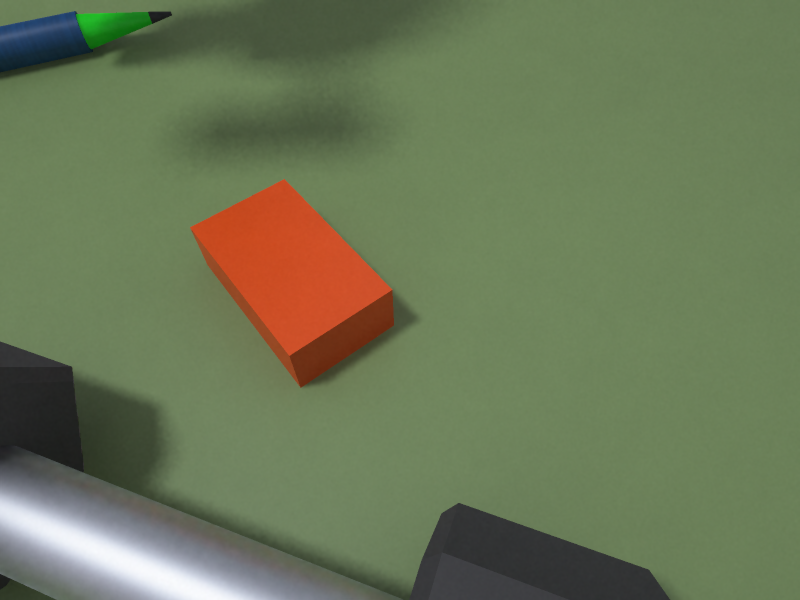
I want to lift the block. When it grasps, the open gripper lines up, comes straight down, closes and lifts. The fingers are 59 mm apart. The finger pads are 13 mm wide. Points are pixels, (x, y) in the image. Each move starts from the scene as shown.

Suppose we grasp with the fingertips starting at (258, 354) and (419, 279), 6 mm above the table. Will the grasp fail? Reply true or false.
false

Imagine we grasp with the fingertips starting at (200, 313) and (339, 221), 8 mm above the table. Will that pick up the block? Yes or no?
Yes

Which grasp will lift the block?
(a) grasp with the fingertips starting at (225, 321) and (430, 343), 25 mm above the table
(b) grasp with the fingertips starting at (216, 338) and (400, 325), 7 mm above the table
(b)

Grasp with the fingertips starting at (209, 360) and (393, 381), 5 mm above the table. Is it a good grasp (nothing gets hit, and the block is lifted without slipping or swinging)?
No.

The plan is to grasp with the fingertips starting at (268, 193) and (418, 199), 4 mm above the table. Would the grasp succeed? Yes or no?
No

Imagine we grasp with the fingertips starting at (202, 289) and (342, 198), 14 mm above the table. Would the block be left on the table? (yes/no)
no
